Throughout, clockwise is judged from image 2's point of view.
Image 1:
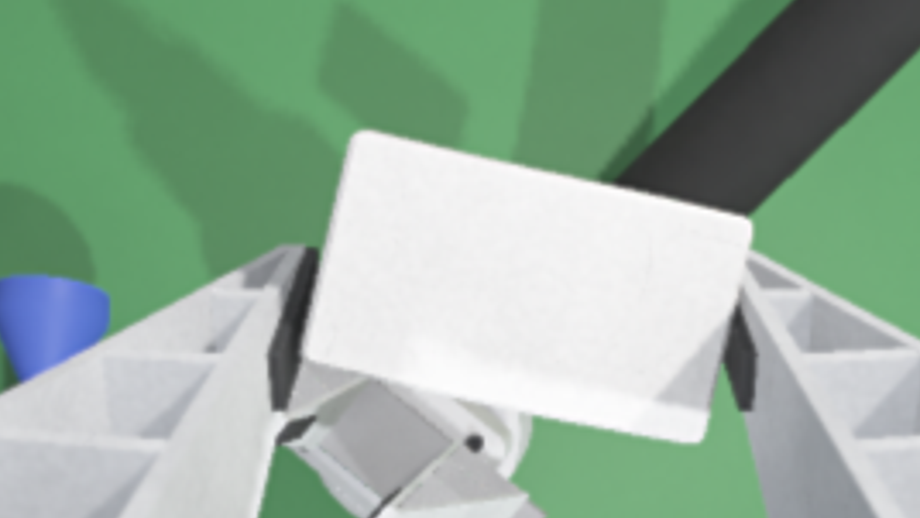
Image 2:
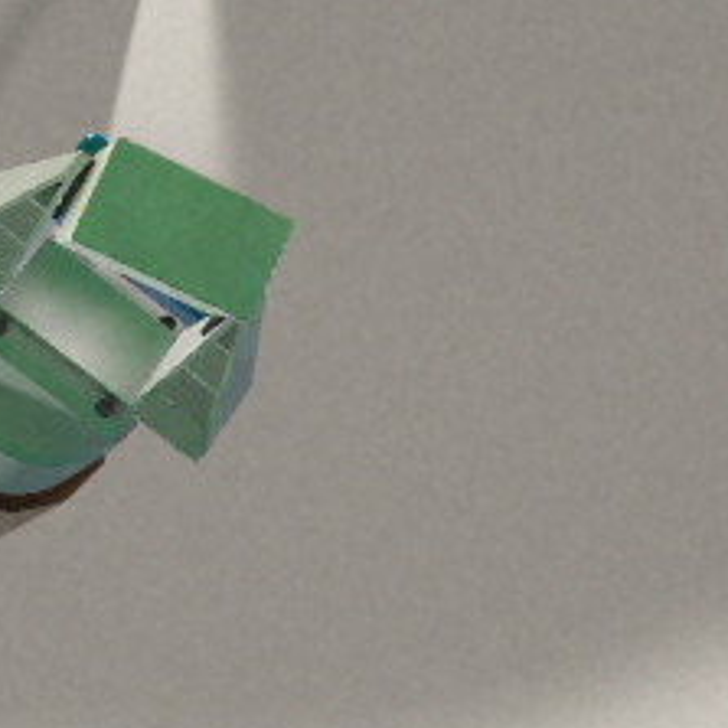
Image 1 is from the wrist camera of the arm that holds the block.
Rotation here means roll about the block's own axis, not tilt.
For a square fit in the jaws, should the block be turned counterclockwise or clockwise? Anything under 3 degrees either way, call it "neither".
clockwise

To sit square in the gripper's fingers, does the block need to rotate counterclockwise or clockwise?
clockwise
